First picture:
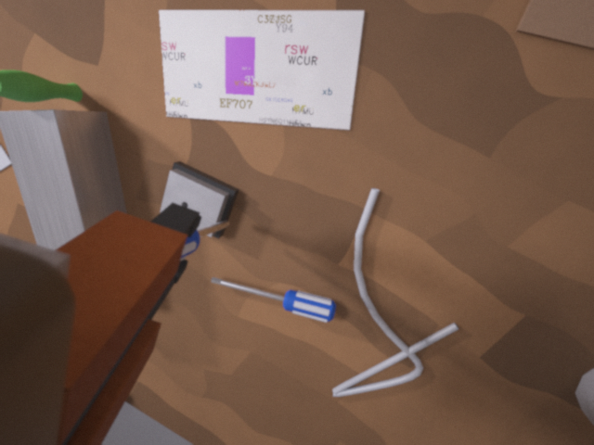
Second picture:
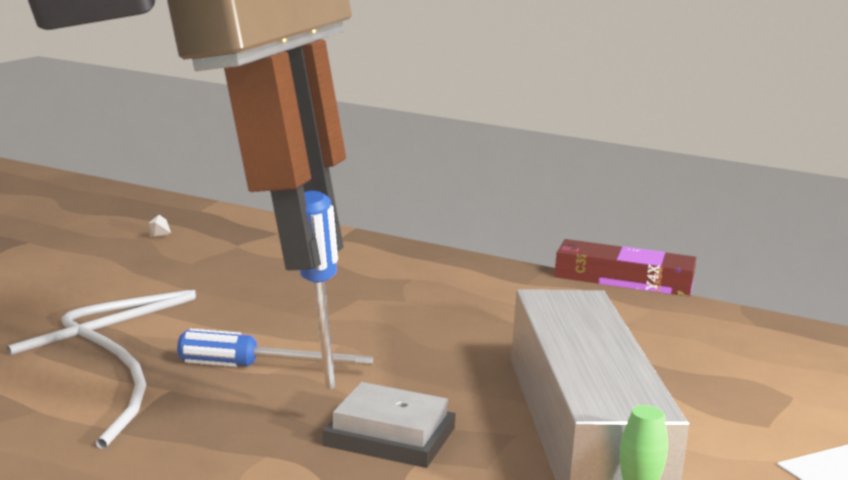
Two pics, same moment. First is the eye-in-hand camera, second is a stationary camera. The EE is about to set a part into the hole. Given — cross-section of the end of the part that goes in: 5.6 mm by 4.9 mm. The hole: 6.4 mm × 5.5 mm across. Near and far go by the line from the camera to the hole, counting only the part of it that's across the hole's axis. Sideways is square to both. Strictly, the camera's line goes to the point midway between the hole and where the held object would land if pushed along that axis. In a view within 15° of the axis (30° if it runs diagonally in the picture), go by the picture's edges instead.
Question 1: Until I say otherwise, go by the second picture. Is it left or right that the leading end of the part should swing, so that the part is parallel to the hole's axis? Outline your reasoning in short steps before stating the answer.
Leading end at [330, 386]
50 mm back along its center line: [322, 310]
If it were straight, that would be at [332, 301]
The difference has a component of 9.0 px left
At about 1.91 px/mm, that's 9.0 / 1.91 = 4.7 mm
Its back end leans asin(4.7 / 50) = 5° that way, so its leading end points right
Final answer: Left

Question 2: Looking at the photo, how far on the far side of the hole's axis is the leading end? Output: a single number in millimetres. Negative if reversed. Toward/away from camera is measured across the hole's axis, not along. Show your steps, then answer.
The second picture: leading end at [330, 386], hole at [402, 404]
The first picture: leading end at [226, 223], hole at [184, 205]
Let g be the gap along the axis, d the offset away from the second picture's camera, and s the offset to the right in the second picture
s ≈ -39.3 mm
In the second picture it looks 7.8 mm out along the axis: 0.9 g + 0.45 d + 0.02 s = 7.8
In the first picture it looks 27.7 mm across the axis (down is positive): 0.89 d - 0.46 s = 27.7
Solving: g = 4.1 mm, d = 10.8 mm
Final answer: +10.8

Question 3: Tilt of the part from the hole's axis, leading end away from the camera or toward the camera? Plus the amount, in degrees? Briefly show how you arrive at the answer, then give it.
If it were straight, the part would be seen about 64° from end-on
It's seen about 52° from end-on
Its back end leans 64 - 52 = 12° toward the camera, so its leading end points away from the camera
Final answer: Away, 12°

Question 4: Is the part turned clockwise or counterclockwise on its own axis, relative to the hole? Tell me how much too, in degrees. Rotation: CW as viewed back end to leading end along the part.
Hard to tell from this view: somewhere between 26° clockwise and 10° counterclockwise. I'd look again from closer, or from another side.

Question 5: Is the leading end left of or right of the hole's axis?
Left

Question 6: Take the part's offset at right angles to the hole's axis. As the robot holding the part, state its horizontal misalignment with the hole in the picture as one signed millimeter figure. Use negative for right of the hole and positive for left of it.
+39.3 mm
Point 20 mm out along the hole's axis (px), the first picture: [170, 211]
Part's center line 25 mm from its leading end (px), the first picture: [215, 227]
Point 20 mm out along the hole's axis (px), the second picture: [403, 370]
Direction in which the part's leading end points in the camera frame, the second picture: [0.04, 0.86, 0.52]
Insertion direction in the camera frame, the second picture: [-0.05, 0.95, 0.32]
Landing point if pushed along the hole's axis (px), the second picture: [330, 393]
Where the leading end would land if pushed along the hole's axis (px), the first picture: [228, 222]
